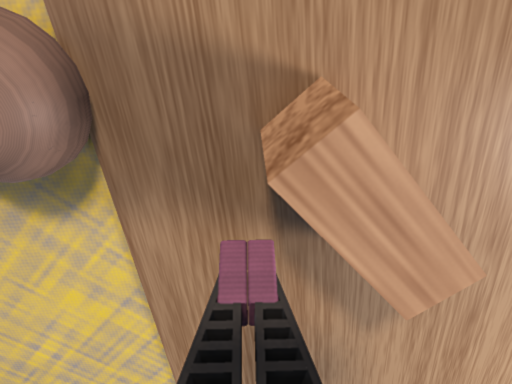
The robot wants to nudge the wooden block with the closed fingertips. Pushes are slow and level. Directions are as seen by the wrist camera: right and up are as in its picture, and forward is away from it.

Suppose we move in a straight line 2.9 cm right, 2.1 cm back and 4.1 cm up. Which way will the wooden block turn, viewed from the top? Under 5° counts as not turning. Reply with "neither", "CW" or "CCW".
CW
